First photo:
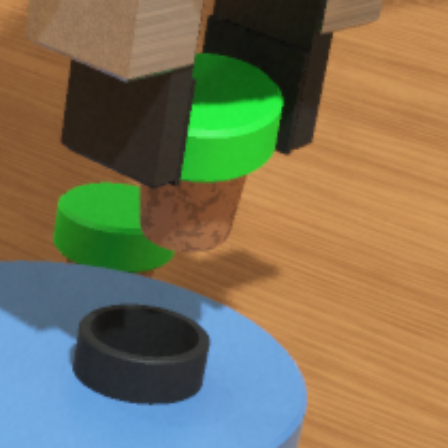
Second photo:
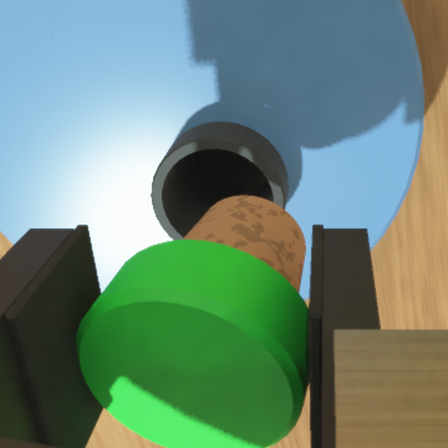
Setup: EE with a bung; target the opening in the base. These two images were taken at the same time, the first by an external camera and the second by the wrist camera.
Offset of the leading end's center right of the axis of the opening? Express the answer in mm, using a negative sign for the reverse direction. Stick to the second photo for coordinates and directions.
7
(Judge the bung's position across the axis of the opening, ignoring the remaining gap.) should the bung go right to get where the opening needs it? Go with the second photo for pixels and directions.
no
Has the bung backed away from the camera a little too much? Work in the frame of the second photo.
No
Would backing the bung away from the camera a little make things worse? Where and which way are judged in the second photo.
No
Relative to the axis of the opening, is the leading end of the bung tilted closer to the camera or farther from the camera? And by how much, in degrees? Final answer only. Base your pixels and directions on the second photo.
Closer, 10°
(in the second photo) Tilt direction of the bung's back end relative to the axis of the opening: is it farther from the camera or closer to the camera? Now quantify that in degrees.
Farther, 10°
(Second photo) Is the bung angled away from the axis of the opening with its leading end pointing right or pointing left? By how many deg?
Right, 7°
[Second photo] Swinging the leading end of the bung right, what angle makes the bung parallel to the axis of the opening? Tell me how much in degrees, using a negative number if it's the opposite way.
-7
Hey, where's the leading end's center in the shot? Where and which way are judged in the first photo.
[185, 226]
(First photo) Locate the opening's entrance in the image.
[144, 331]
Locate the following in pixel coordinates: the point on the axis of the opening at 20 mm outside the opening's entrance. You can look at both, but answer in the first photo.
[161, 232]
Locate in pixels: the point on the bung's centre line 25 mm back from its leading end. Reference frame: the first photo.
[202, 108]
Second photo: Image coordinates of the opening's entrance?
[218, 202]
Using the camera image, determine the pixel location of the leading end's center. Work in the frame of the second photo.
[253, 242]
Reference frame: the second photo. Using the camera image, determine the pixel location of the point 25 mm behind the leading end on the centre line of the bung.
[195, 363]
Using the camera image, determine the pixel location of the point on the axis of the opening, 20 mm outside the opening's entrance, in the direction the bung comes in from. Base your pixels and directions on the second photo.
[197, 257]
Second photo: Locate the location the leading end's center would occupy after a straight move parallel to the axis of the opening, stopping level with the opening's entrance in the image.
[264, 192]
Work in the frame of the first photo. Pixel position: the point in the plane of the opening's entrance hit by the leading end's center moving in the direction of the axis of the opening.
[169, 317]
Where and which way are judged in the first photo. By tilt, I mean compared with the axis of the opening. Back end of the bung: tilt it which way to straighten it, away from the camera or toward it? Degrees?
Away from the camera, 12°
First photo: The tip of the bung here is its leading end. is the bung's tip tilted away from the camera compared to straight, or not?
yes
